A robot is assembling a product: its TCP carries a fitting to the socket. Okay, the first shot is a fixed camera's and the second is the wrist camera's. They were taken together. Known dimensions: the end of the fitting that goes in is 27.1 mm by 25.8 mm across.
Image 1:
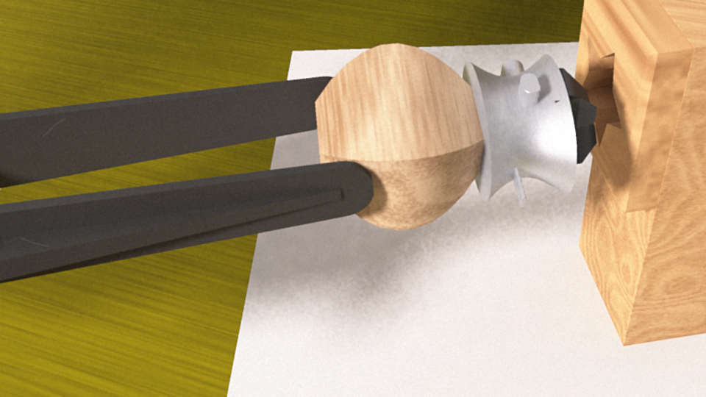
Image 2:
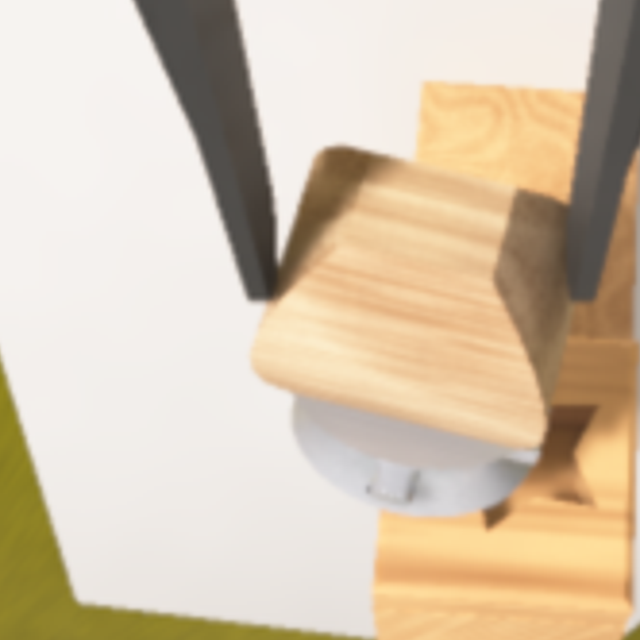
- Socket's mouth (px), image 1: (600, 90)
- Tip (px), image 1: (589, 119)
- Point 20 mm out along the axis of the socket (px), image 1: (531, 100)
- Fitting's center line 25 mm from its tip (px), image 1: (495, 128)
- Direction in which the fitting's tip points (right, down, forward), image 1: [1.00, -0.09, 0.03]
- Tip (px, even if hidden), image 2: (411, 451)
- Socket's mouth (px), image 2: (521, 449)
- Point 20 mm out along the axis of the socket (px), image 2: (529, 399)
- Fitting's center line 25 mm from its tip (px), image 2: (416, 388)
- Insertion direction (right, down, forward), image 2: [-0.01, 0.31, 0.95]
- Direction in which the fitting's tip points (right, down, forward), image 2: [-0.06, 0.28, 0.96]
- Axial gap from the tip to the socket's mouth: 11 mm
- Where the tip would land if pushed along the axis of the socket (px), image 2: (412, 475)
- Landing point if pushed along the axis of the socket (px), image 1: (628, 114)
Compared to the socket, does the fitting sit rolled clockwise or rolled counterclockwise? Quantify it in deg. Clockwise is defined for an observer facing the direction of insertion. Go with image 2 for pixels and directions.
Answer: Clockwise, 9.7°
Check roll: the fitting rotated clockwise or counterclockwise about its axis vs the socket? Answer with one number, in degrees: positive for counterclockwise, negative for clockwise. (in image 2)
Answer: -9.7
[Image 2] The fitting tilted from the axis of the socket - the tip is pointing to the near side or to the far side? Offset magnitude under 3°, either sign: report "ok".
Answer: ok
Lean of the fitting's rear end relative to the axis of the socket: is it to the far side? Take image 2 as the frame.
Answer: No
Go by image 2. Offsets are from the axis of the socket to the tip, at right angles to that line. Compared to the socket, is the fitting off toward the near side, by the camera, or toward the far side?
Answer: Toward the near side, 7 mm.
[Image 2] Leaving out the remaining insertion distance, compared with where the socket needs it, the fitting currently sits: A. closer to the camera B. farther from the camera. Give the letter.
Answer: A
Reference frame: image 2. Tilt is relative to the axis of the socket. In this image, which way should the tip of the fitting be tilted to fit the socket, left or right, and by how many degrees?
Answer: Right, 2.8 degrees
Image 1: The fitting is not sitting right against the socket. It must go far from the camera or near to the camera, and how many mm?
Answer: Far from the camera, by 19 mm.
